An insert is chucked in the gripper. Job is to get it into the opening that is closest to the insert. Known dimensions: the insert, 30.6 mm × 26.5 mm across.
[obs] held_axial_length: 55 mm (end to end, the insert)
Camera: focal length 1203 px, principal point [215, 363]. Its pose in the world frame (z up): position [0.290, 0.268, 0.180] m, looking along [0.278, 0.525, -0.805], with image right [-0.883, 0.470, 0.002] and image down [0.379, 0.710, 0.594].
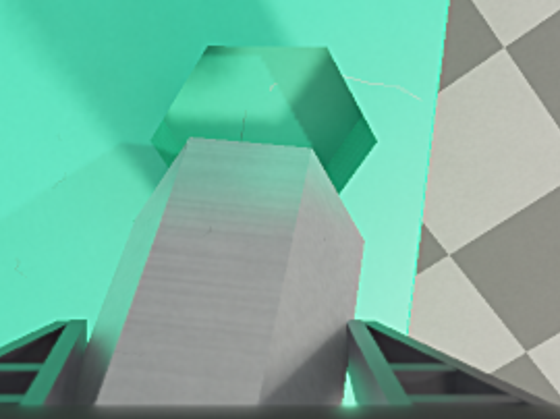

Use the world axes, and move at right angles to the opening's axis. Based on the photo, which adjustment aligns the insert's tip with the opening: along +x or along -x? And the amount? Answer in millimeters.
-x, 5.1 mm

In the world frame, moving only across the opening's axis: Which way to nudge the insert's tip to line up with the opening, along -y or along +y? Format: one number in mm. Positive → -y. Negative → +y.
4.8

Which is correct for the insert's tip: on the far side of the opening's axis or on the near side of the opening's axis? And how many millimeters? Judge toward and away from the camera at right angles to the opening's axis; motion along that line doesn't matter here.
Far side, 6.4 mm

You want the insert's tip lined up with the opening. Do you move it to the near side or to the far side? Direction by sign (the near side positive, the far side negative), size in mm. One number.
6.4

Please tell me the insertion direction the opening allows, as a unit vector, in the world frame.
[0.00, 0.00, -1.00]

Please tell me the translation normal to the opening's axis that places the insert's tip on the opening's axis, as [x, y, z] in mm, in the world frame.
[-5.1, -4.8, 0.0]

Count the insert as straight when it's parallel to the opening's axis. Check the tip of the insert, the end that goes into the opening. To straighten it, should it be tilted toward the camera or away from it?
Away from it

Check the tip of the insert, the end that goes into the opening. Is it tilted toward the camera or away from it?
Toward the camera

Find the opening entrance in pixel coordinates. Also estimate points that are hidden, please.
[264, 141]

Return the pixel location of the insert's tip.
[248, 229]

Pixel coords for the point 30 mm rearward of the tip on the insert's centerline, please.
[209, 382]

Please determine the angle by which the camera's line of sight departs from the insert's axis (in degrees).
36°

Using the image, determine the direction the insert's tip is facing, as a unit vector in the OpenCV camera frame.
[0.17, -0.66, 0.73]

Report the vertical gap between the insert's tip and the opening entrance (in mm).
12.6 mm

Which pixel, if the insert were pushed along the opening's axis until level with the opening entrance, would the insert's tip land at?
[246, 184]
